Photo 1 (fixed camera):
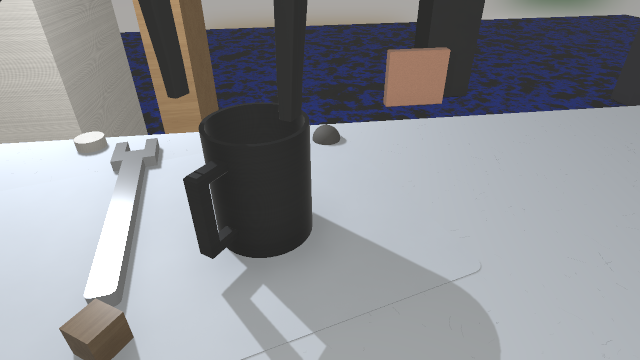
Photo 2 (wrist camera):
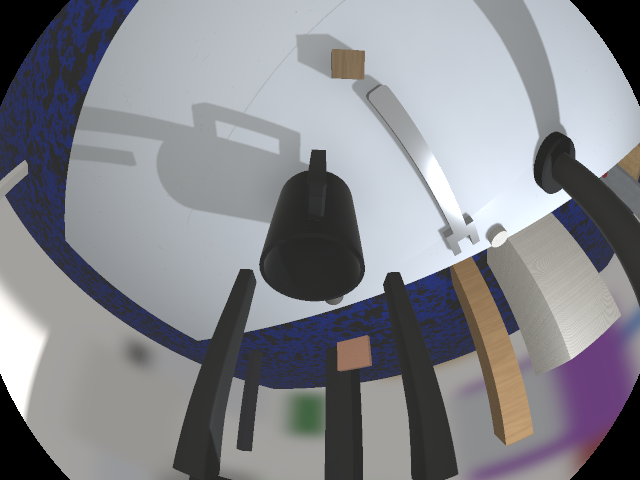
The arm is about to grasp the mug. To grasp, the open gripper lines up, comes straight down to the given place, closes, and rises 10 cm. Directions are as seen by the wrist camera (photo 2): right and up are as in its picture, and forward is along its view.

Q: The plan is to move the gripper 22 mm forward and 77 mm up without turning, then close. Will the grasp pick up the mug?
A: Yes

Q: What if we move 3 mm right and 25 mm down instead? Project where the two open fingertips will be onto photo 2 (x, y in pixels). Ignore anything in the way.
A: (261, 312) and (387, 314)

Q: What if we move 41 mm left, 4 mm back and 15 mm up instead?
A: (198, 252) and (323, 256)
